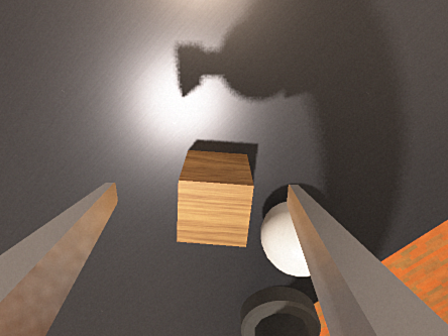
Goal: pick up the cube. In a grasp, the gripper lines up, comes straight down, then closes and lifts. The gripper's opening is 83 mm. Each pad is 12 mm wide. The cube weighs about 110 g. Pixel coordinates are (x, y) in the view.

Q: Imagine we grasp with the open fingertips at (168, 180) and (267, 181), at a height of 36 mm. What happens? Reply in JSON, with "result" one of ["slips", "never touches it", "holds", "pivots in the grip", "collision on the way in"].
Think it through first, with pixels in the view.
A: Way in: clear.
The fingers overlap it by 21 mm from their tips.
Width at the pads: 57 mm
Once gripped, the pads press on it head-on.
Weight: about 110 g
Center of mass: (214, 194), 18 mm horizontally from the middle of where it's gripped
The pads can hold that.
Answer: {"result": "holds"}
